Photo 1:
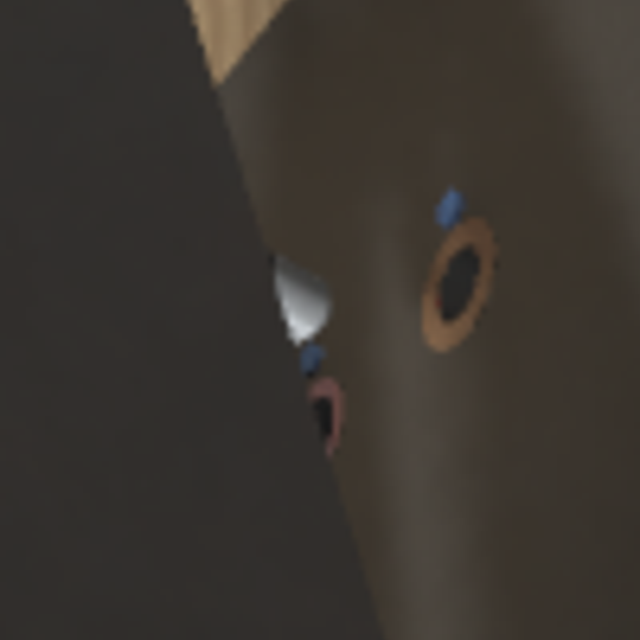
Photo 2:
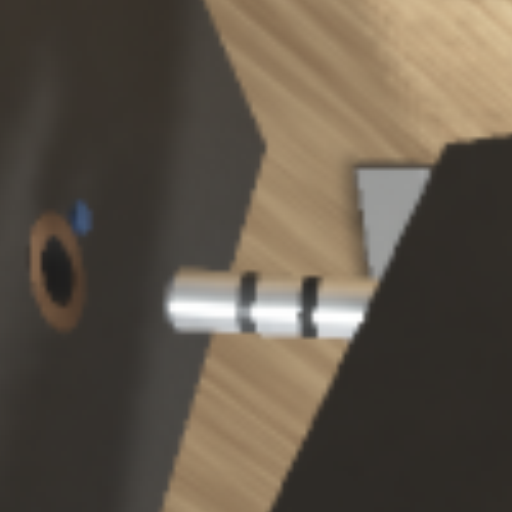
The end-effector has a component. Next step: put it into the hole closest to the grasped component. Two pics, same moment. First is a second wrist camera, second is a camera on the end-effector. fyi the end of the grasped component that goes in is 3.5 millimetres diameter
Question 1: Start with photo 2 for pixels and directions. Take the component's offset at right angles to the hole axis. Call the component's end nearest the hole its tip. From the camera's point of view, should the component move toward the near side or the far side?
Toward the far side.
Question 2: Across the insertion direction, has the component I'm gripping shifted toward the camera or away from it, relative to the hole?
It has shifted toward the camera.
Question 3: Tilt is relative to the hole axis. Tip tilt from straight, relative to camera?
8.1° toward the camera.
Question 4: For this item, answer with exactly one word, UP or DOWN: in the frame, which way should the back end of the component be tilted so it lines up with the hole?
UP
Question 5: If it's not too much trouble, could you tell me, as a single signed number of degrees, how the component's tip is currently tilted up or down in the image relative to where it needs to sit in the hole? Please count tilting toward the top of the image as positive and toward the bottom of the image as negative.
+11.2°
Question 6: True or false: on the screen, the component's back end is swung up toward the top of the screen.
False
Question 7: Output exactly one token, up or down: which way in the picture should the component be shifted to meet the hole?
up
